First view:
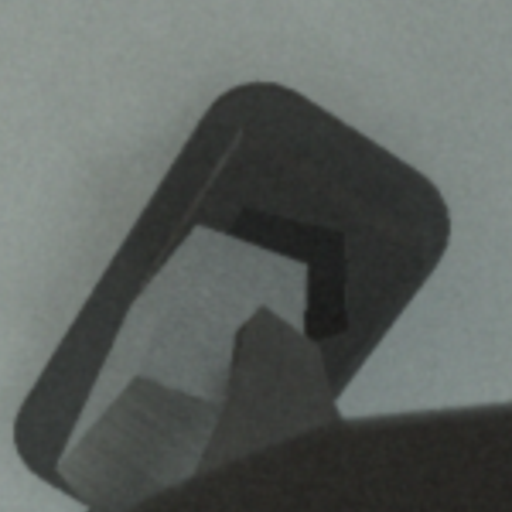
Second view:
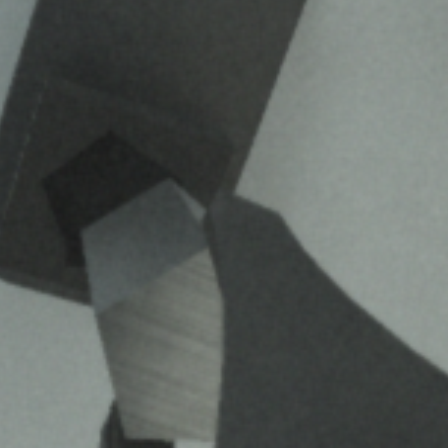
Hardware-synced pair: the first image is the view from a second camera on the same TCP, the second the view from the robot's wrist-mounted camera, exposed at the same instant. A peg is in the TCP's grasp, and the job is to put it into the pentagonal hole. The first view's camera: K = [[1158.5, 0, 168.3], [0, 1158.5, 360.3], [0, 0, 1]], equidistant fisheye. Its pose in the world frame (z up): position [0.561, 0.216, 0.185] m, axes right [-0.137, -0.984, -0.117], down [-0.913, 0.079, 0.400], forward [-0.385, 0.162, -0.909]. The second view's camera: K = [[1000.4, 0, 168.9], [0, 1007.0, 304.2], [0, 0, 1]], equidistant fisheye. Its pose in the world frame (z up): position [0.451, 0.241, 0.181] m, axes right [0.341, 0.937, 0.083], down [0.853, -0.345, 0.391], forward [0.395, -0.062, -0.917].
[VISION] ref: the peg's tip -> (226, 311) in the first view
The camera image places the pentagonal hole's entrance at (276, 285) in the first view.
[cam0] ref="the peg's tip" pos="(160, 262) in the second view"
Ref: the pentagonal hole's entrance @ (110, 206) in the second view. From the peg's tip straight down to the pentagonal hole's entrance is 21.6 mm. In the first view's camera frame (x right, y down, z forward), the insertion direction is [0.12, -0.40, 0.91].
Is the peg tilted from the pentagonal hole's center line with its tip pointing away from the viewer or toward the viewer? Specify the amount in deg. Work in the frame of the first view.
Toward, 5 degrees
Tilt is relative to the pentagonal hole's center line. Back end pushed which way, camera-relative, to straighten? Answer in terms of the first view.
Toward the camera.
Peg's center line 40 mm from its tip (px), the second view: (199, 353)
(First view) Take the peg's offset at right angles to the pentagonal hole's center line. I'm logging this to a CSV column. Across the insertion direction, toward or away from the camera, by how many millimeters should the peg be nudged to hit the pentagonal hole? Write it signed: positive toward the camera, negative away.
-3.1
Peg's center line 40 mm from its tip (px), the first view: (177, 476)
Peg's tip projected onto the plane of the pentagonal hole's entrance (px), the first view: (236, 260)
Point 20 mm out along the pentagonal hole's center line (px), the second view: (114, 246)
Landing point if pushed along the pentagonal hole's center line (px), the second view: (151, 218)
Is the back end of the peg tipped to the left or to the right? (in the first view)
left
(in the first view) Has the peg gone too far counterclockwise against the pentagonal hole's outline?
No
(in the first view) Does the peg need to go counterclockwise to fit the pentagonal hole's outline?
Yes
